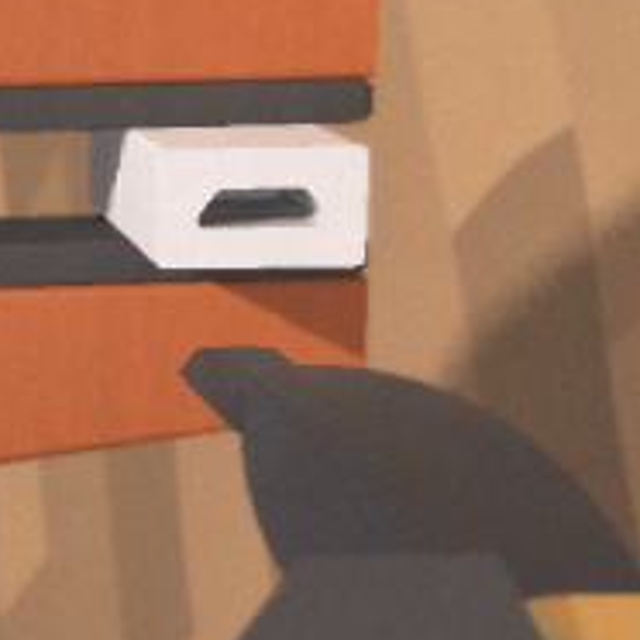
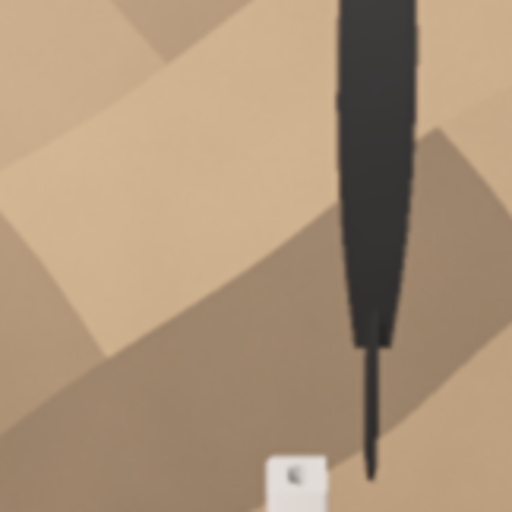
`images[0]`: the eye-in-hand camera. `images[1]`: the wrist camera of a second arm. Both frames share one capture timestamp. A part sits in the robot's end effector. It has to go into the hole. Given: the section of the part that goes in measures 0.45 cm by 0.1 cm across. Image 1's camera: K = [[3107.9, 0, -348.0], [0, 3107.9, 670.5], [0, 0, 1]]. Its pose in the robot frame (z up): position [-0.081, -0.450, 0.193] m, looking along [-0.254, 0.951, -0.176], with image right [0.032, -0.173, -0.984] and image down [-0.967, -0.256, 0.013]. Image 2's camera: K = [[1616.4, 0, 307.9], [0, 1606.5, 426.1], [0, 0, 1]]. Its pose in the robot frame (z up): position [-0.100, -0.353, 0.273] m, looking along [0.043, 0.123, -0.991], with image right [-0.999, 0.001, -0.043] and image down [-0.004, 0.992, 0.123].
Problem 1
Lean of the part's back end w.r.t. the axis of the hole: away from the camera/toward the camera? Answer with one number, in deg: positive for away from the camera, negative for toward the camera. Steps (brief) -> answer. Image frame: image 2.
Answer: Tip at (369, 476)
30 mm back along its center line: (375, 87)
If it were straight, that would be at (370, 88)
The difference has a component of 1.2 px away from the camera
At about 1.59 px/mm, that's 1.2 / 1.59 = 0.8 mm
Its back end leans asin(0.8 / 30) = 2° that way, so its tip points toward the camera
So: 2

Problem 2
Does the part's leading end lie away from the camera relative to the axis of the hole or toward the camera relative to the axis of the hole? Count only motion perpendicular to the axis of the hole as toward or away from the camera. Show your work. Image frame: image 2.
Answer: Tip at (369, 476), hole at (296, 474)
Gap along the axis ≈ 0.2 mm
Pushed straight in, it lands at (369, 478)
Its miss has a component of 4.7 px toward the camera
Scale that way ≈ 4.35 px/mm
Offset = 4.7 / 4.35 = 1.1 mm
So: Toward

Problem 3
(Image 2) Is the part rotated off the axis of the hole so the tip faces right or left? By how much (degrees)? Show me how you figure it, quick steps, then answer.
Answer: Tip at (369, 476)
30 mm back along its center line: (375, 87)
If it were straight, that would be at (370, 88)
The difference has a component of 5.0 px right
At about 13.81 px/mm, that's 5.0 / 13.81 = 0.4 mm
Its back end leans asin(0.4 / 30) = 1° that way, so its tip points left
So: Left, 1 degree
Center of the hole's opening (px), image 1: (261, 208)
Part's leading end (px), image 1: (227, 353)
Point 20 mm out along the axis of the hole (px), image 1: (364, 274)
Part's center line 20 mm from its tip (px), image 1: (337, 453)
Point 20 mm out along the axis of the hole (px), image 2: (293, 224)
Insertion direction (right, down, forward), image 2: [0.01, 0.95, 0.31]
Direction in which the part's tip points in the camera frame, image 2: [0.00, 0.96, 0.29]
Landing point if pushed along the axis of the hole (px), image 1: (226, 352)
